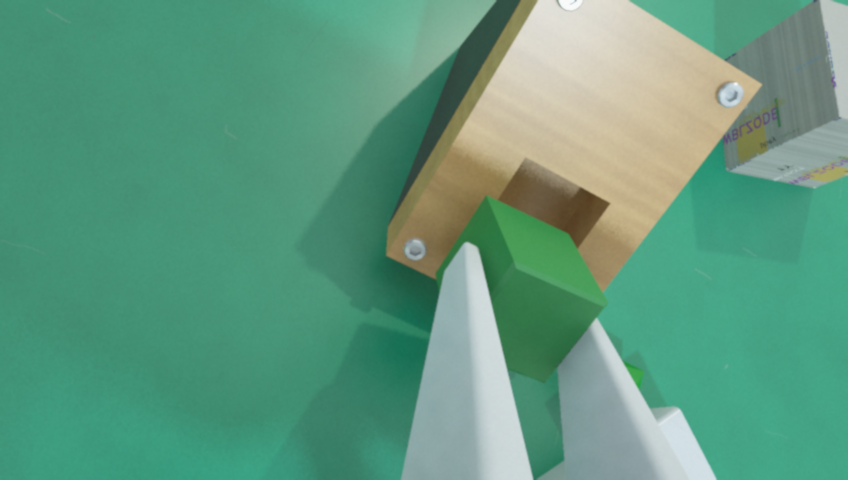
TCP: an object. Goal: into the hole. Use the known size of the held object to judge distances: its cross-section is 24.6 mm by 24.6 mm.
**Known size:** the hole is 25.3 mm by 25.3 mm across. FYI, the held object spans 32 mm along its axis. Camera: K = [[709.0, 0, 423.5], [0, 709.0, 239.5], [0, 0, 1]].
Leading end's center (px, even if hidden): (500, 251)
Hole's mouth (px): (540, 221)
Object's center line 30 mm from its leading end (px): (529, 323)
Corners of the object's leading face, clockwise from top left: (486, 197), (562, 233), (513, 301), (439, 270)
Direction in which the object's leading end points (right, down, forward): [-0.11, -0.50, 0.86]
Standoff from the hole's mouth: 3.2 mm
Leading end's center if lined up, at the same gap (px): (542, 226)
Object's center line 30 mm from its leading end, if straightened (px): (516, 316)

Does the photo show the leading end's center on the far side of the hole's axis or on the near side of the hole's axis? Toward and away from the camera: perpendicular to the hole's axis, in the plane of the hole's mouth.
Far side

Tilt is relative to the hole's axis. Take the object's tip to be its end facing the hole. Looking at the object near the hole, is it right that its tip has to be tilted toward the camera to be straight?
No

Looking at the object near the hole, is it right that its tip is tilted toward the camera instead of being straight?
Yes

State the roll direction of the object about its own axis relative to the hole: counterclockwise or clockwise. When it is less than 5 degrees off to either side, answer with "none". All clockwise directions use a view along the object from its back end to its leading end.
none

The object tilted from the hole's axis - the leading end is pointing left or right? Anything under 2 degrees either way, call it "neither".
Left
